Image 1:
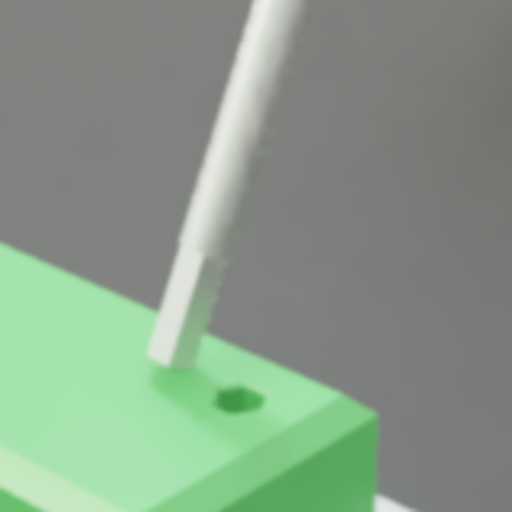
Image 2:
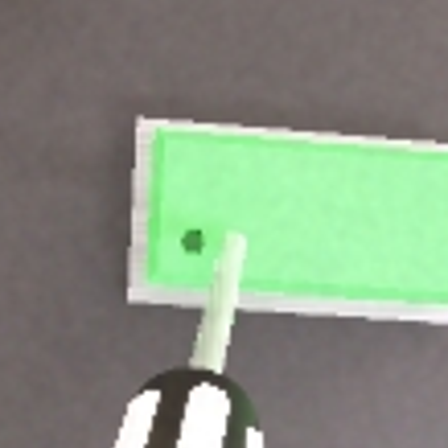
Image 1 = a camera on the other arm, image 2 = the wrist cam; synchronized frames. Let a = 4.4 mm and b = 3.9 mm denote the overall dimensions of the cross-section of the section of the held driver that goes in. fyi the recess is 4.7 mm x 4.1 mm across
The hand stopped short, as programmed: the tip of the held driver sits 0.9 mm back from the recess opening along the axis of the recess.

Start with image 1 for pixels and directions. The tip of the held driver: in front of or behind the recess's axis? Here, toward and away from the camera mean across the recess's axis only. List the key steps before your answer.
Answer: Lower end at [170, 361], recess at [238, 398]
Gap along the axis ≈ 0.9 mm
Pushed straight in, it lands at [170, 370]
Its miss has a component of 29.9 px away from the viewer
Scale that way ≈ 6.27 px/mm
Offset = 29.9 / 6.27 = 4.8 mm
Final answer: behind
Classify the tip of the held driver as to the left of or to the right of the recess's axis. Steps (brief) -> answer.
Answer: Lower end at [170, 361], recess at [238, 398]
Gap along the axis ≈ 0.9 mm
Pushed straight in, it lands at [170, 370]
Its miss has a component of 66.7 px to the left
Scale that way ≈ 12.32 px/mm
Offset = 66.7 / 12.32 = 5.4 mm
Final answer: left
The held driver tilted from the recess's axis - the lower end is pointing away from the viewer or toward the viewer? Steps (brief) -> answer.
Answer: If it were straight, the held driver would be seen about 60° from end-on
It's seen about 72° from end-on
Its back end leans 72 - 60 = 12° away from the viewer, so its lower end points toward the viewer
Final answer: toward
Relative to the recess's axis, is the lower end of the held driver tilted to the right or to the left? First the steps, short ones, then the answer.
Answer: Lower end at [170, 361]
30 mm back along its center line: [283, 7]
If it were straight, that would be at [156, 14]
The difference has a component of 128.0 px to the right
At about 13.25 px/mm, that's 128.0 / 13.25 = 9.7 mm
Its back end leans asin(9.7 / 30) = 19° that way, so its lower end points to the left
Final answer: left
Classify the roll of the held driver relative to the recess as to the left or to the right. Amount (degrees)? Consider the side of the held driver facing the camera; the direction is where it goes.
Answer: right, 5 deg
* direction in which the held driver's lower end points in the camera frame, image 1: [-0.26, 0.88, 0.39]
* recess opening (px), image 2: [193, 241]
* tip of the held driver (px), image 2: [234, 241]
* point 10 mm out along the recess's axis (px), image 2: [194, 237]
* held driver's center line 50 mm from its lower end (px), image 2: [212, 341]
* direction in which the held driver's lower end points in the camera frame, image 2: [0.00, -0.42, 0.91]
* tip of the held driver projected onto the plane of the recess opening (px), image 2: [233, 242]
